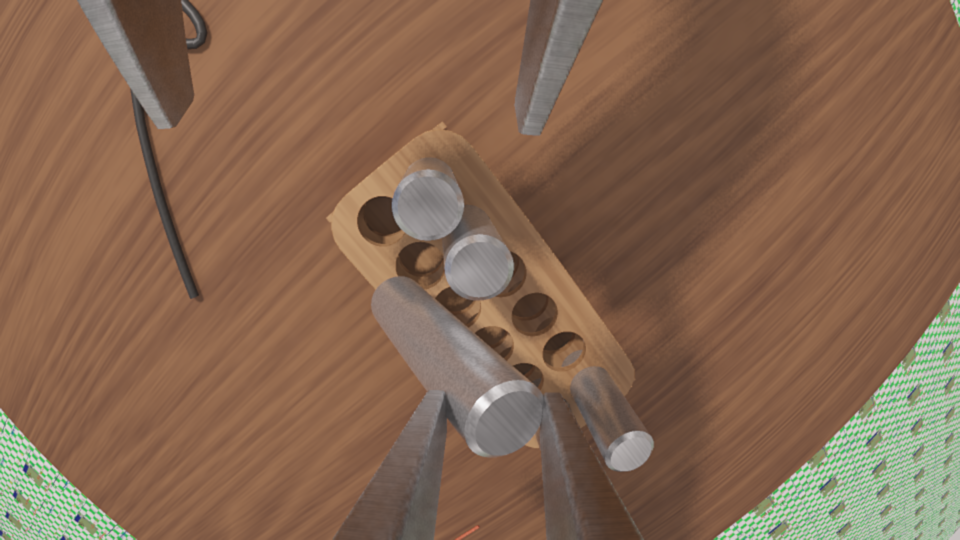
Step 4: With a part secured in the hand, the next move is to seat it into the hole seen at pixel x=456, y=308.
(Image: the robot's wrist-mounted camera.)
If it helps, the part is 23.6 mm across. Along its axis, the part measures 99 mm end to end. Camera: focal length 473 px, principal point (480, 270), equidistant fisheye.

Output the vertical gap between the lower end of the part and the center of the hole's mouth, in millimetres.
23.0 mm

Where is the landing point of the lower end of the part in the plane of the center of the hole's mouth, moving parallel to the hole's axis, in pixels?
(399, 283)

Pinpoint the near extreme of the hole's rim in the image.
(457, 285)

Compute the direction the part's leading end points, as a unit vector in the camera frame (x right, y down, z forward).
[-0.44, -0.26, 0.86]

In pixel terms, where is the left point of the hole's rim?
(432, 308)

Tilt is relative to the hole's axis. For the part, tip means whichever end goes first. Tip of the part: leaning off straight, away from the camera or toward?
Away

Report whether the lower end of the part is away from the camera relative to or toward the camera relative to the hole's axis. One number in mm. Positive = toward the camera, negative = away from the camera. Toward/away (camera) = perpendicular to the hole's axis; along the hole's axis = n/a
12.2

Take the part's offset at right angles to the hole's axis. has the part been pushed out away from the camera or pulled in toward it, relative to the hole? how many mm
pulled in toward the camera, 12.2 mm

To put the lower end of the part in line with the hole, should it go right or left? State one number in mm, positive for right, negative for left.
27.6

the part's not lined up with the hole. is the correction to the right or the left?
to the right

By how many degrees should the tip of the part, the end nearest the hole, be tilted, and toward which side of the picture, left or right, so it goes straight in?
20° to the right

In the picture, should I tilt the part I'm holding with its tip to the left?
No

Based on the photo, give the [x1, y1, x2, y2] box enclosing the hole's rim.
[432, 285, 481, 330]

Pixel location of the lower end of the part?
(396, 301)

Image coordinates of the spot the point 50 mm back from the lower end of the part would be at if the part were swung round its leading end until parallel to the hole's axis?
(386, 355)
